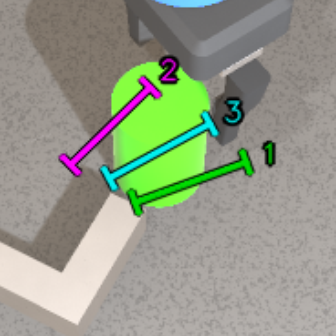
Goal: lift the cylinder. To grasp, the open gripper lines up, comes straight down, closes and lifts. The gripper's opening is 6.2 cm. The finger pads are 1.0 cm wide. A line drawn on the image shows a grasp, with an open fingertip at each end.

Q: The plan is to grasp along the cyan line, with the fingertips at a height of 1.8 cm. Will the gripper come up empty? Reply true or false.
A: false
